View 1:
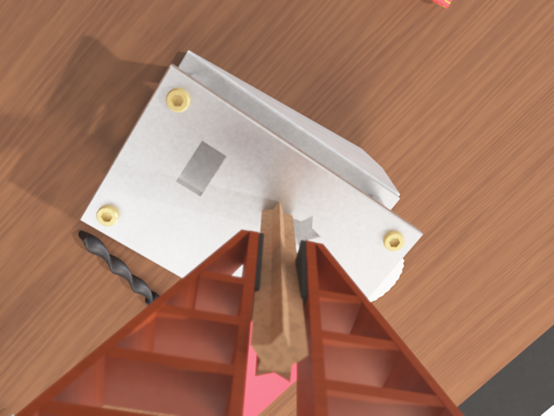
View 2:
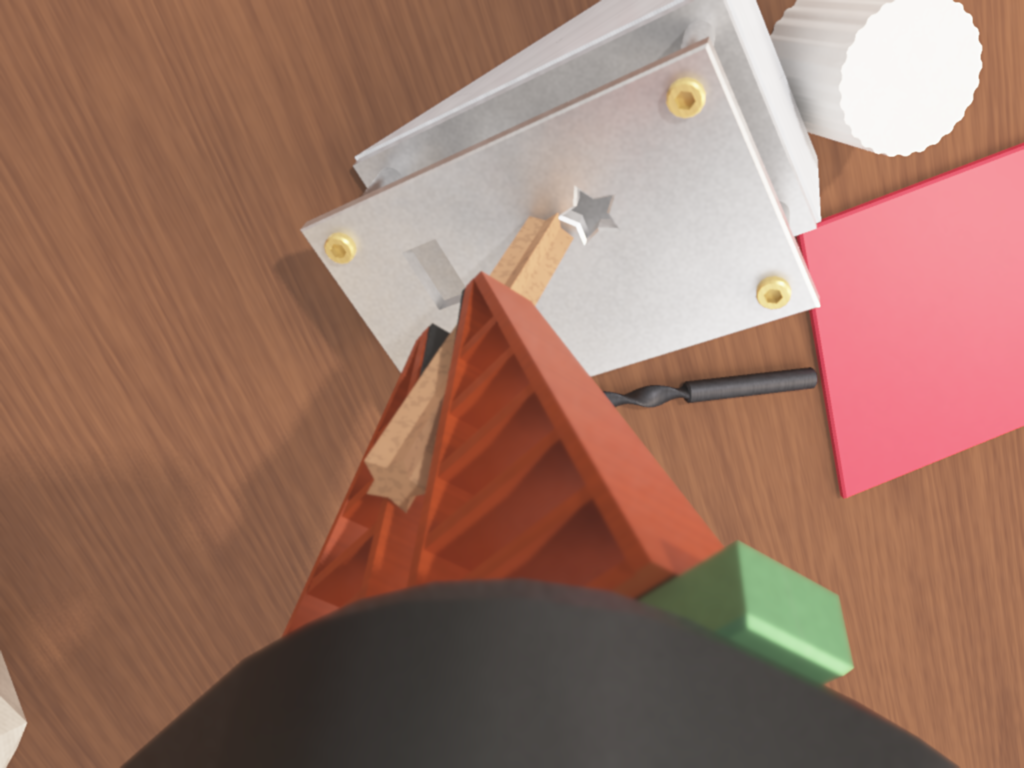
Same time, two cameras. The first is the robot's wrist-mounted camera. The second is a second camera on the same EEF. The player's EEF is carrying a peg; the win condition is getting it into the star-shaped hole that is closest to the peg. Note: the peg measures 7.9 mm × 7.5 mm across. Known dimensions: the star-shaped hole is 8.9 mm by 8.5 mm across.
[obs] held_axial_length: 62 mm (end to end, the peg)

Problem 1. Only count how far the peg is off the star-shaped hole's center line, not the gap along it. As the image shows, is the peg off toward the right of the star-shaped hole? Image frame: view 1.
No
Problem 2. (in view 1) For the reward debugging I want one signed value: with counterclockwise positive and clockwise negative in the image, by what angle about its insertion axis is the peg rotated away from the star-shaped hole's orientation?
23.0°
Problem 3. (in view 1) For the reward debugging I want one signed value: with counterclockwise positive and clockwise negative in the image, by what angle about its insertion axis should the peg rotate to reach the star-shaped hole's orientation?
-23.0°
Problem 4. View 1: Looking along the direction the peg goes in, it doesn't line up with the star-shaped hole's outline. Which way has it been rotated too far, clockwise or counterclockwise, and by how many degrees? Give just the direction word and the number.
counterclockwise 23.0
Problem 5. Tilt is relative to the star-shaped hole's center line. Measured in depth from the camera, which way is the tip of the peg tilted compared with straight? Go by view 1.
Away from the camera
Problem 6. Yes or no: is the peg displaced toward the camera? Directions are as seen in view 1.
Yes
